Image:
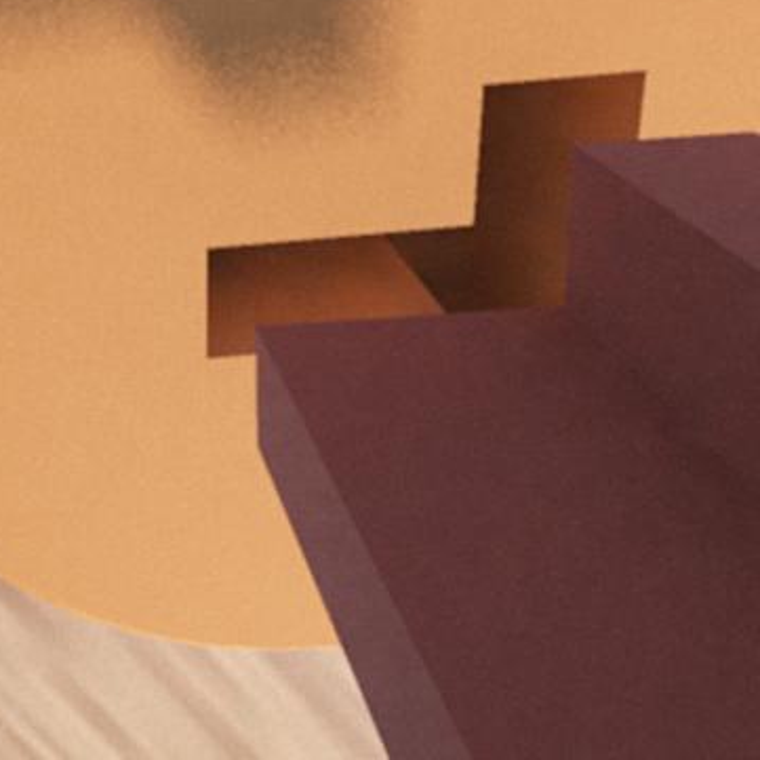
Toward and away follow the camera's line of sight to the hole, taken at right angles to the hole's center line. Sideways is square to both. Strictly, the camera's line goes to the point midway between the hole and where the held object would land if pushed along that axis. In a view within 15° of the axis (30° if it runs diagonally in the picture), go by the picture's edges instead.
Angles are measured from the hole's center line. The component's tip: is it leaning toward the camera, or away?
away
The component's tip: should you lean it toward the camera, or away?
toward
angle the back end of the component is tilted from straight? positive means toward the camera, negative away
+6°
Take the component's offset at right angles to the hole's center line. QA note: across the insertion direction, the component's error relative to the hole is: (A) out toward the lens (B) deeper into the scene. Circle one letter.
A
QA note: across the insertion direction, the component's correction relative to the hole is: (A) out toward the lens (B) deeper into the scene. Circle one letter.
B
